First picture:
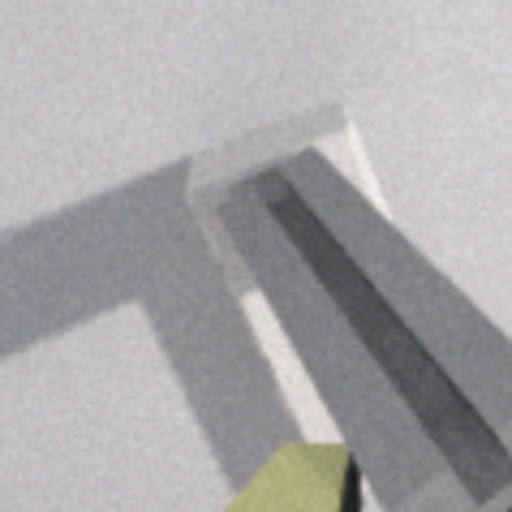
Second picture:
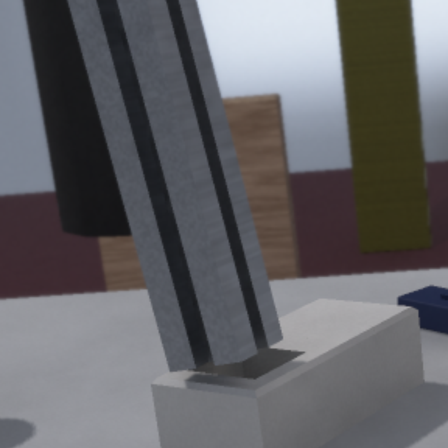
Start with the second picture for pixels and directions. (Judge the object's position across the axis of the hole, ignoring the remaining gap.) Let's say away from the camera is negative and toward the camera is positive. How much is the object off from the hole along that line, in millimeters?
+5.6 mm
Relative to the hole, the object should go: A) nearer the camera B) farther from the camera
B
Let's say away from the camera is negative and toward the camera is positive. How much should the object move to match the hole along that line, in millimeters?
-5.6 mm
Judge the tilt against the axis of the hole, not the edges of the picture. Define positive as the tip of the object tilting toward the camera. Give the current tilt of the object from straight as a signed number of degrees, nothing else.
8
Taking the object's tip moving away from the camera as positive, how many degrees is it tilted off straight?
-8°
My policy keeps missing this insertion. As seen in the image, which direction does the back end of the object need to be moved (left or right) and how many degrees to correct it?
Right, 7 degrees
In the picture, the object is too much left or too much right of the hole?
Too much left
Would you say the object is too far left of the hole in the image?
Yes
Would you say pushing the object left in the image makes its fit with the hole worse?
Yes
